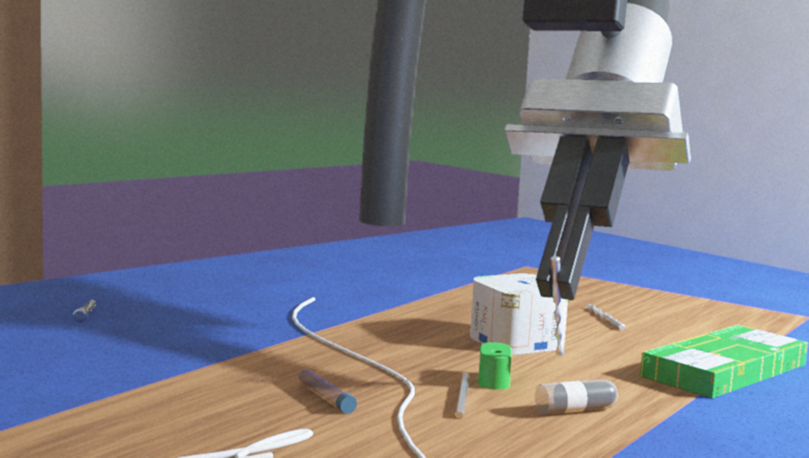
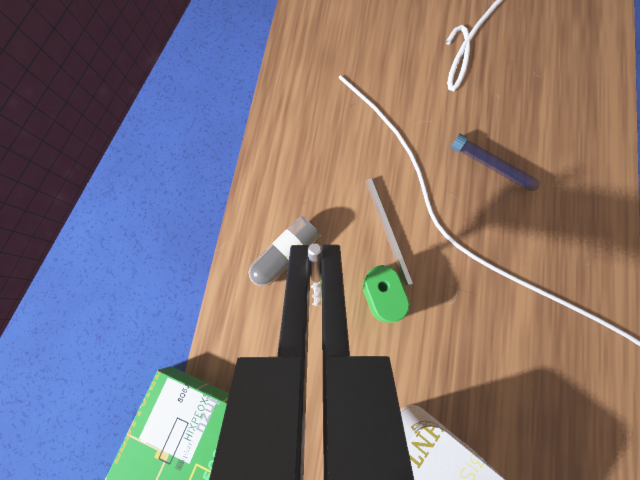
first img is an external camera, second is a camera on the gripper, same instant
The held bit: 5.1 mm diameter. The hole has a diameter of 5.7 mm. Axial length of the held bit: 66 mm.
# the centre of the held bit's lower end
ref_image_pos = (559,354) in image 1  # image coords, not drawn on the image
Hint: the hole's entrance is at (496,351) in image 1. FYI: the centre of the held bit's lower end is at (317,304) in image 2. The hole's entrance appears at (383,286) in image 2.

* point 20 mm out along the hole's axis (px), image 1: (498,320)
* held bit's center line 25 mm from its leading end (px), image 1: (557,318)
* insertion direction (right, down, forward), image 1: [-0.05, 0.98, 0.18]
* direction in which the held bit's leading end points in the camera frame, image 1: [0.09, 0.91, 0.40]
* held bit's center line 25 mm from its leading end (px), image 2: (316,287)
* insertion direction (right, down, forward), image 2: [0.04, 0.23, 0.97]
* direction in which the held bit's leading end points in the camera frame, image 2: [0.01, 0.48, 0.87]
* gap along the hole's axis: 1.8 mm
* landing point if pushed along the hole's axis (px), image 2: (317,304)
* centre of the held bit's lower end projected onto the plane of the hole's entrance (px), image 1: (559,357)
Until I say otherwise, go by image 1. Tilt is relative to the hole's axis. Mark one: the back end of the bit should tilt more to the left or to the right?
right
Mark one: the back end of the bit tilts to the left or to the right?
left
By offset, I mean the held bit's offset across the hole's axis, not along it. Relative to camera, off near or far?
Near
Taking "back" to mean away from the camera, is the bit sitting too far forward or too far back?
too far forward
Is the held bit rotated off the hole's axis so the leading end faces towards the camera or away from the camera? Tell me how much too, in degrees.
15° away
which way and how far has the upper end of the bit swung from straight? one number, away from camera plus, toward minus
-15°
